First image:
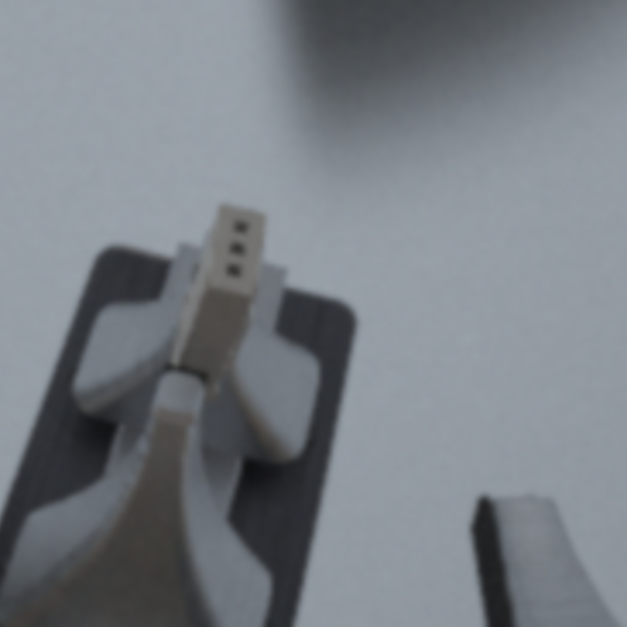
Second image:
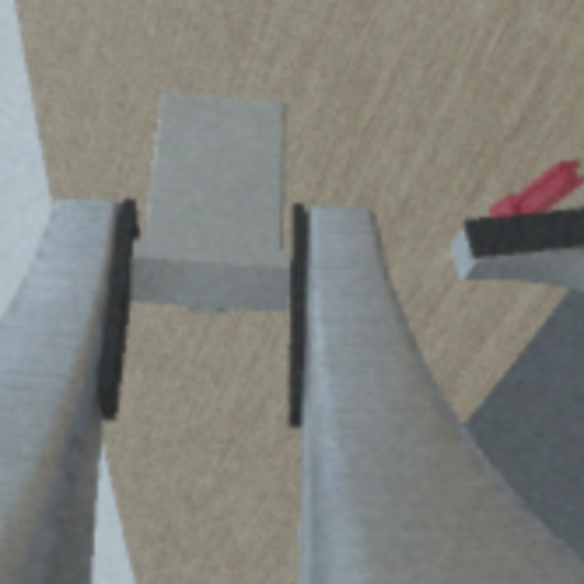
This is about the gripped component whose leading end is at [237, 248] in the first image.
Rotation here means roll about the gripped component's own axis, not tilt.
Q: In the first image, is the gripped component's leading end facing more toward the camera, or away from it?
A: toward
